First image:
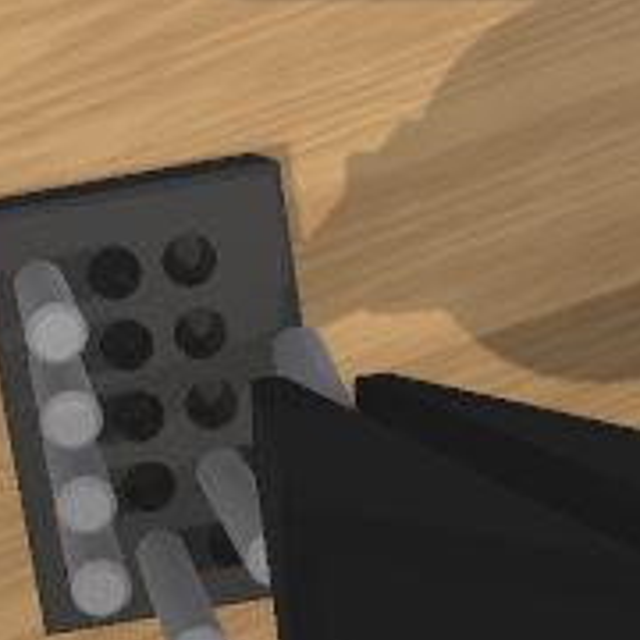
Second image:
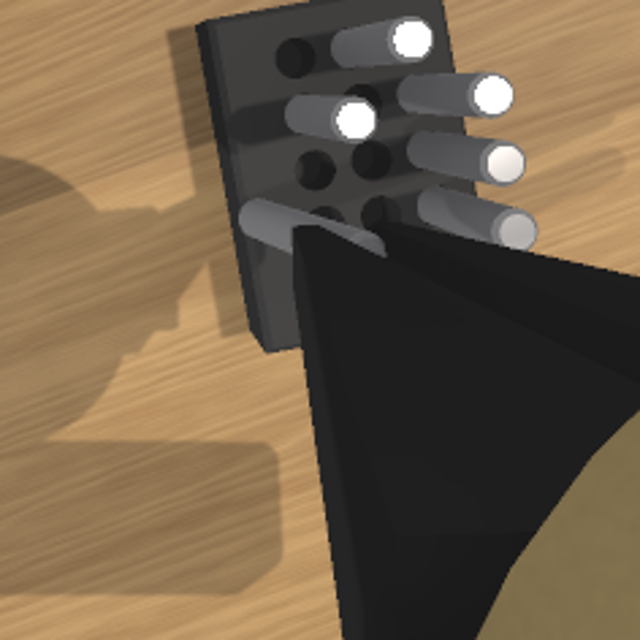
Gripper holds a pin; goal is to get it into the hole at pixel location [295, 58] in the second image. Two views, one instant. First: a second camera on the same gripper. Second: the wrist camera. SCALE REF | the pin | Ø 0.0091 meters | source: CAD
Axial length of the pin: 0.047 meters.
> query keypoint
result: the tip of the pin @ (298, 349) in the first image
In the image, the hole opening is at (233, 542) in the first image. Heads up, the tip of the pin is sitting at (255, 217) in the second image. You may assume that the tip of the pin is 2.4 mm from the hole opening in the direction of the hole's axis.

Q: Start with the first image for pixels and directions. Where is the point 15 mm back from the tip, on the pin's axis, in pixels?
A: (307, 373)

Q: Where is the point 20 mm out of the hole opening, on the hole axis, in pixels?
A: (263, 595)

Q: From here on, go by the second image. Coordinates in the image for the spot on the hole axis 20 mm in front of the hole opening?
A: (320, 54)

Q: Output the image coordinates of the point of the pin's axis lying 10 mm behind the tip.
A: (274, 224)

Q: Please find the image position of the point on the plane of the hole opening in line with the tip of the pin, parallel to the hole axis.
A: (253, 215)

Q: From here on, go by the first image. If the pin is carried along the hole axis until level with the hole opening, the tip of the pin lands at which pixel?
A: (294, 346)

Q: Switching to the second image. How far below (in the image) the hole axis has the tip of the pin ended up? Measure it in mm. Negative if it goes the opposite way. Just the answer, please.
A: 37.2

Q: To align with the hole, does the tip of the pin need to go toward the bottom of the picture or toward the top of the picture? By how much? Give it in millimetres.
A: 37.2 mm up

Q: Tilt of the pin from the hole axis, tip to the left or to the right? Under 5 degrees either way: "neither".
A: left

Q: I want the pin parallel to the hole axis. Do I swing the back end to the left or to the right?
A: left

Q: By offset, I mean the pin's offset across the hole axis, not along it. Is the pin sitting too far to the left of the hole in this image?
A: Yes

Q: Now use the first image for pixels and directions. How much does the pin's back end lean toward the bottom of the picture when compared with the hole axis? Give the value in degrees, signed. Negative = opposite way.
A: 0.1

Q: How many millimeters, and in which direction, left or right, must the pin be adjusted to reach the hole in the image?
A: 9.8 mm, left
